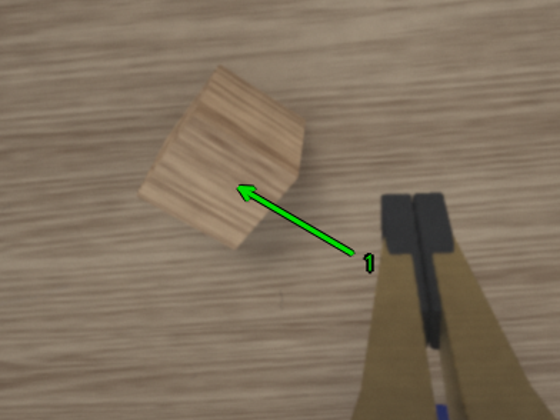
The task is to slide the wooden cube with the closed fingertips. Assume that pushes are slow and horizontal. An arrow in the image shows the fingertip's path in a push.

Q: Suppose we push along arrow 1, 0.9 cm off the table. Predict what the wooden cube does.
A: It slides, and turns clockwise by about 25° (seen from above).
